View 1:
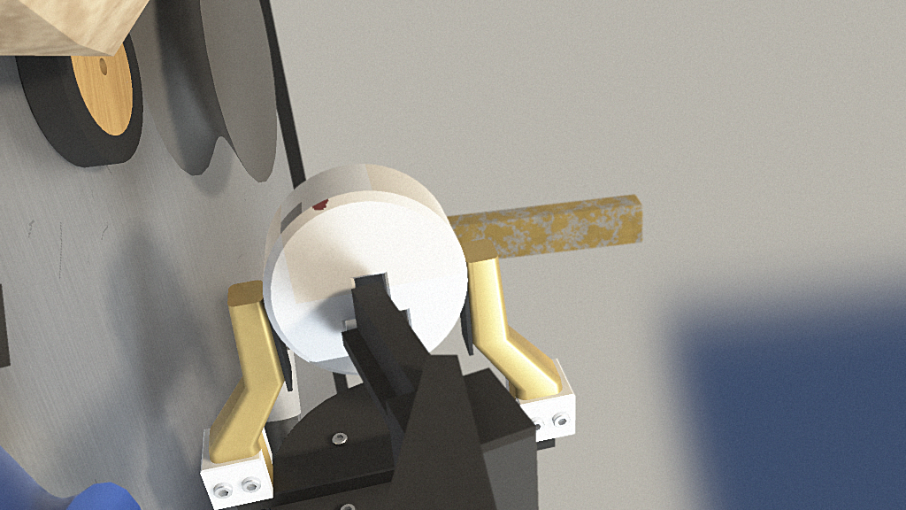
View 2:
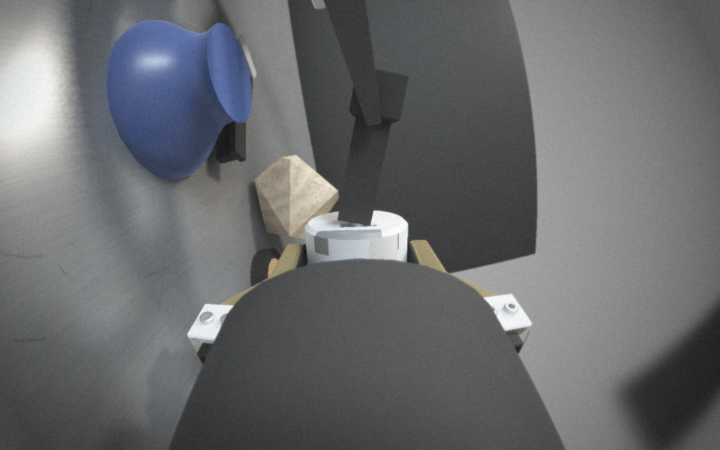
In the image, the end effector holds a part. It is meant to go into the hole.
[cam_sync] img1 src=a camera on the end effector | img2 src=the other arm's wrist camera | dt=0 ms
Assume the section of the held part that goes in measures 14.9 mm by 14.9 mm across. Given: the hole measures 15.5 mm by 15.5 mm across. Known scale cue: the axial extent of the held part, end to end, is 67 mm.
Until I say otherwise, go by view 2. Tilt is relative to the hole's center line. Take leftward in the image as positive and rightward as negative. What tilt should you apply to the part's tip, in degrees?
-12°

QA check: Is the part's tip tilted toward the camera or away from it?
The tip is tilted 3° away from the camera.

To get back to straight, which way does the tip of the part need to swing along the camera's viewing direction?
Toward the camera

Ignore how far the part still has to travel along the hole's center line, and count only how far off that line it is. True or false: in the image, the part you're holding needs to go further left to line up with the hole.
False

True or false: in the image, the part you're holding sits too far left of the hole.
True
